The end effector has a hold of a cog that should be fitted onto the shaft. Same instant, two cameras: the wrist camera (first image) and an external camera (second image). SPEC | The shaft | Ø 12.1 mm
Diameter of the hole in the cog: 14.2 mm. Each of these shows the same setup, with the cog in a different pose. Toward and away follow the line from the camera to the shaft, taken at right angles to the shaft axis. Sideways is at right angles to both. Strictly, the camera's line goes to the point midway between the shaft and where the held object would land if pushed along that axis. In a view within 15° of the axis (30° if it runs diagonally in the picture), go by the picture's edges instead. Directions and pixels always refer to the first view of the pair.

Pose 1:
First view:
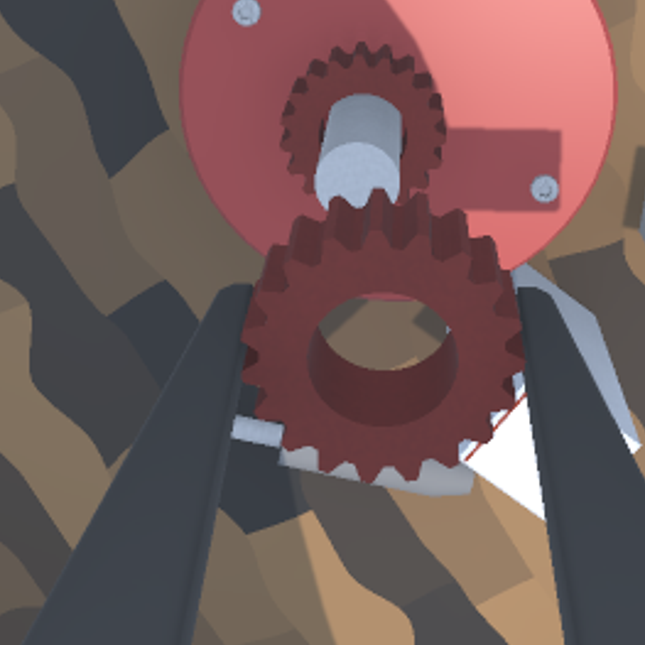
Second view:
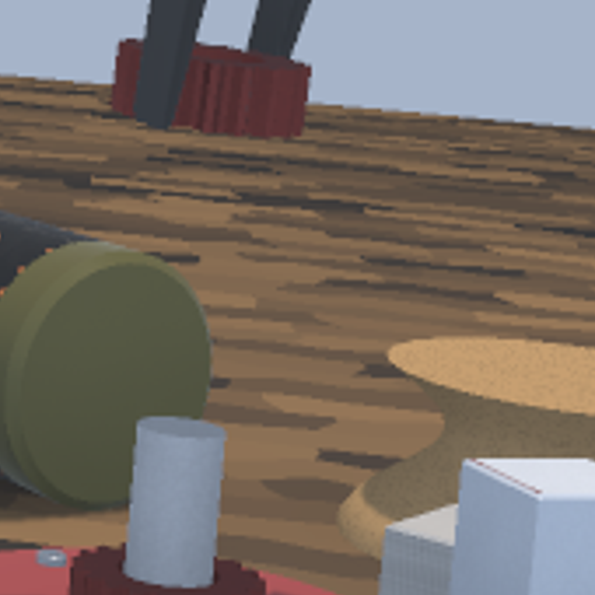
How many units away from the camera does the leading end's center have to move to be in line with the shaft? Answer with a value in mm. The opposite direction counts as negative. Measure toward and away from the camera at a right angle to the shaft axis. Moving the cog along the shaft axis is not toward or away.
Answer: 3.1

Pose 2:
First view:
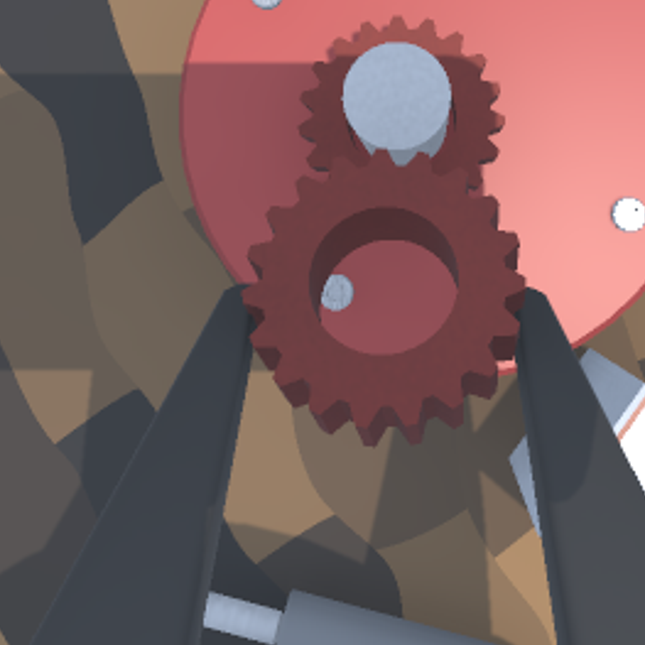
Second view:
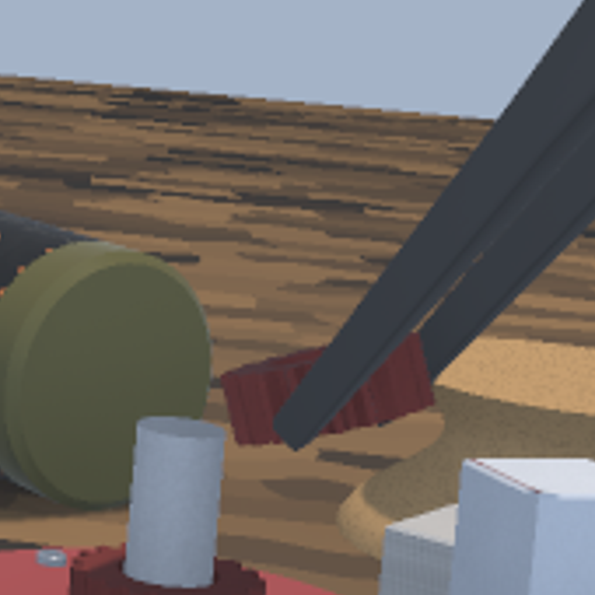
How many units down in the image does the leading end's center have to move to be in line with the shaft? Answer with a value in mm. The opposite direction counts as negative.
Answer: -22.4
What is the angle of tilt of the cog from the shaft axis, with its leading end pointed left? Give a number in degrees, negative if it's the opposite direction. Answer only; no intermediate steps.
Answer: -1.9

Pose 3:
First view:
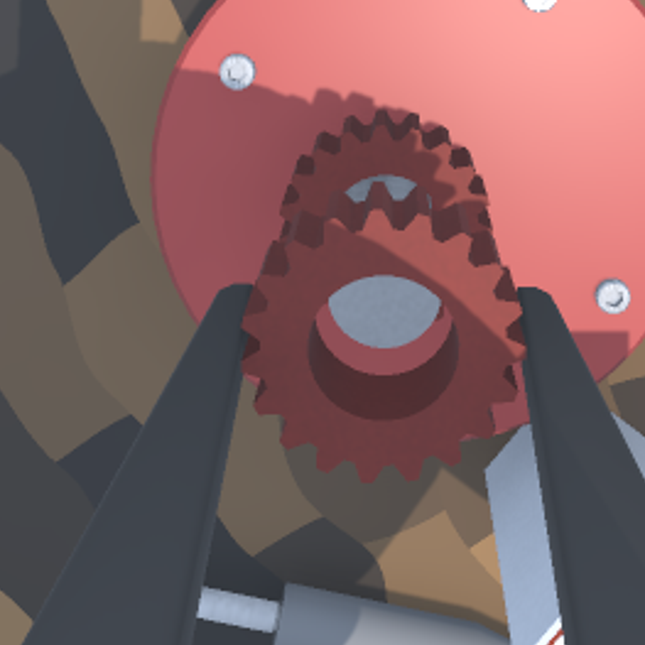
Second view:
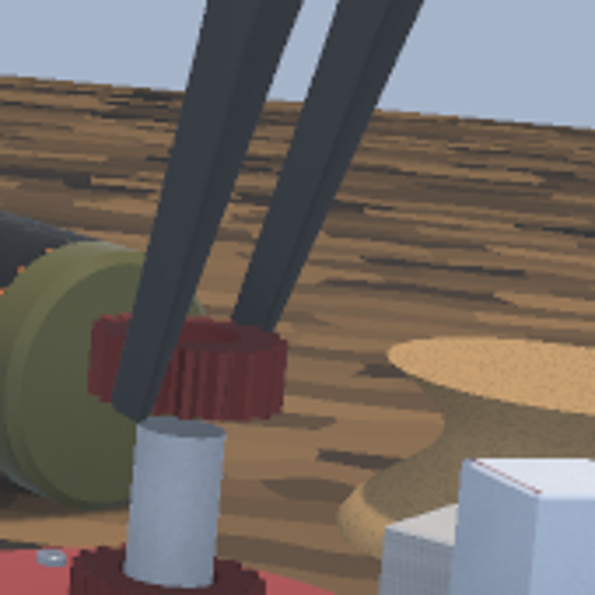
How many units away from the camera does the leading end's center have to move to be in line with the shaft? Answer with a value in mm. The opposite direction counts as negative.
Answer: 0.0
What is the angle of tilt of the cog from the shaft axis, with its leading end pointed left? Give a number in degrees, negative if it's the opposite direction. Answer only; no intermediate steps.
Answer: 0.0

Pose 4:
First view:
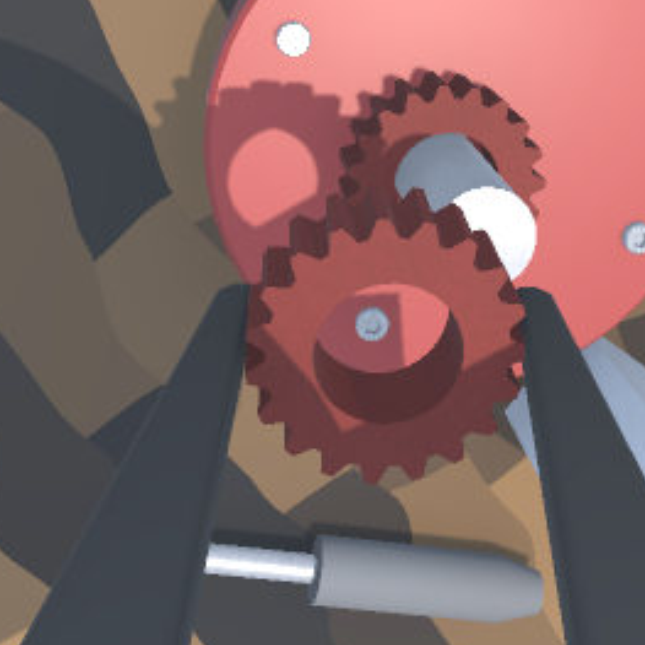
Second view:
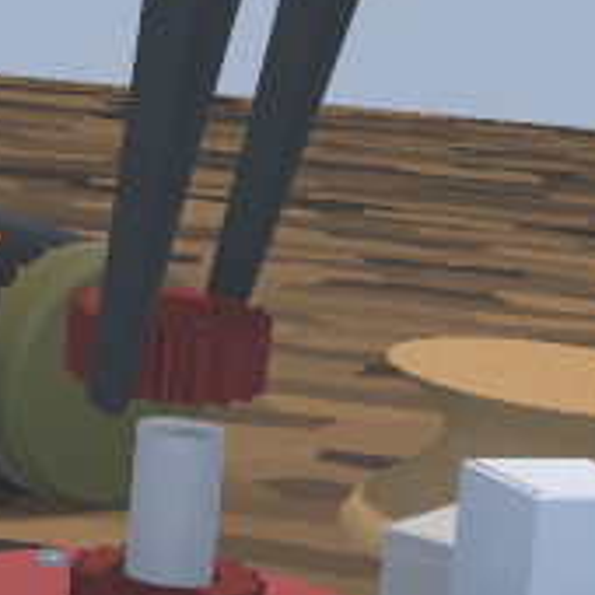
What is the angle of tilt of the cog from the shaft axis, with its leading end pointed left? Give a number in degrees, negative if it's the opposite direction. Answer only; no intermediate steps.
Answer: -4.5
